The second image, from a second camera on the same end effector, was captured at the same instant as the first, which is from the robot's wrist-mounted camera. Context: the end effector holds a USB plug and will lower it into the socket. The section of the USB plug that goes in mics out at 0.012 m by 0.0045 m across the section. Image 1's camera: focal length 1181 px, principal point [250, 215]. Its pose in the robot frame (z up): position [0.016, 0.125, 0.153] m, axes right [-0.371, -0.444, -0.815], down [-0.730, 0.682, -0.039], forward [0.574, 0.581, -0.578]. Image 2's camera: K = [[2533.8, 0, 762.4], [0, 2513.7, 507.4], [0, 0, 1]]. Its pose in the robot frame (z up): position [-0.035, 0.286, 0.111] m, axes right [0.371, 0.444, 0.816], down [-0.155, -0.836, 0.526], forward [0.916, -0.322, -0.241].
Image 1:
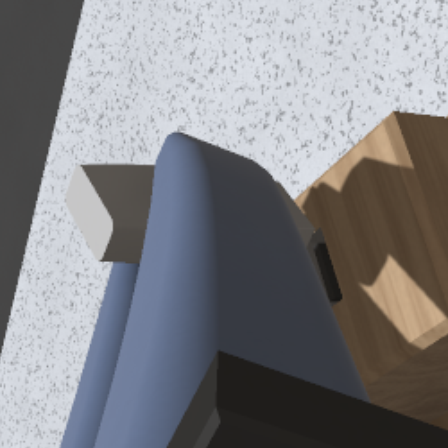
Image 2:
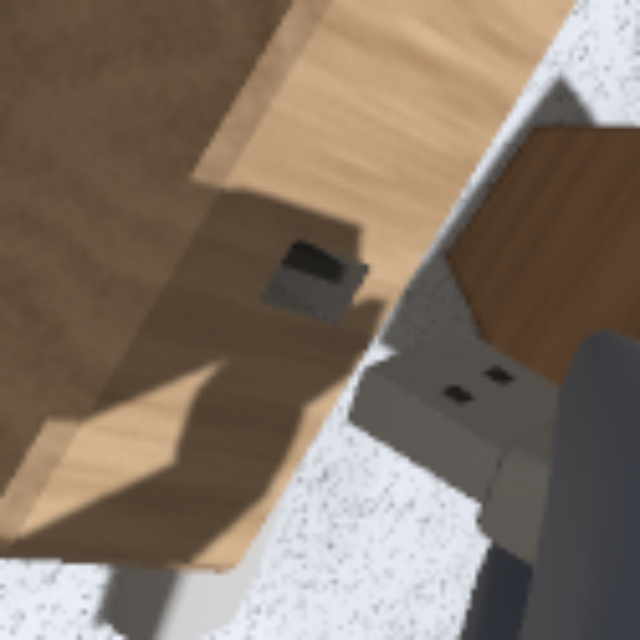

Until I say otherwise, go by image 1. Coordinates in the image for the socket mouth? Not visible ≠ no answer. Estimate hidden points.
[322, 269]

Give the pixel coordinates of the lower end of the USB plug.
[292, 216]

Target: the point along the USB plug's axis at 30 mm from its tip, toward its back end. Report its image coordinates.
[116, 212]

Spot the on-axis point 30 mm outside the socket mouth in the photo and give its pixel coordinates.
[154, 266]

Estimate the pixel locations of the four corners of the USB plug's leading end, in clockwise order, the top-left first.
[279, 180], [316, 228], [305, 252], [269, 203]

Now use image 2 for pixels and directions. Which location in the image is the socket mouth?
[317, 283]

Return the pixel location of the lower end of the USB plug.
[402, 372]

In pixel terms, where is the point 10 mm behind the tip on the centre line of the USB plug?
[519, 443]

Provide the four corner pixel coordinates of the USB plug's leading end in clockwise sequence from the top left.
[362, 365], [459, 325], [440, 378], [343, 421]

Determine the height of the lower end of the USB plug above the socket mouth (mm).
5.3 mm

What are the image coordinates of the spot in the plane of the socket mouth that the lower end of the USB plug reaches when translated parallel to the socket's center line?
[342, 333]

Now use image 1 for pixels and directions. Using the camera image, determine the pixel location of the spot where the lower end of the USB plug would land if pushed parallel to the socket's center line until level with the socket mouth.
[319, 217]

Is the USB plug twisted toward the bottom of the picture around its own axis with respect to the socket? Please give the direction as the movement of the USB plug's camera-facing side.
No

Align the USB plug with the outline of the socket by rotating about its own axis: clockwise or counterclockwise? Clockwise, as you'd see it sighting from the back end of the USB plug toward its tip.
Clockwise

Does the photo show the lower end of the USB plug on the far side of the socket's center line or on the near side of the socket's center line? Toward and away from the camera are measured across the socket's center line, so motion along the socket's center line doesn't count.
Far side

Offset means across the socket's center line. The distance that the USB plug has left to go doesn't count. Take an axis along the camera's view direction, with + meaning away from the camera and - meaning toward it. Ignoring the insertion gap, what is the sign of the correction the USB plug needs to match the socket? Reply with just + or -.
-

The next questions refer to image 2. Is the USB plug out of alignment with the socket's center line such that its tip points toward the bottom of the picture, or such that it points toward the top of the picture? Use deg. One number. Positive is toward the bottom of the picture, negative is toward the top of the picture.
1
